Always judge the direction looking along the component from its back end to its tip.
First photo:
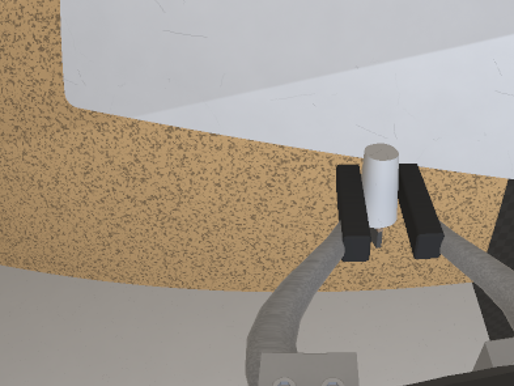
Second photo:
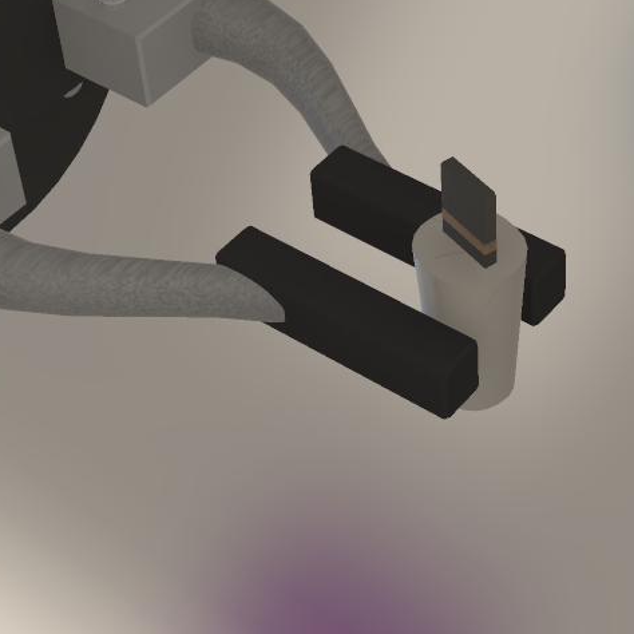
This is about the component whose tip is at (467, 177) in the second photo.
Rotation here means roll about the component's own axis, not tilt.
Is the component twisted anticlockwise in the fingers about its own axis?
yes
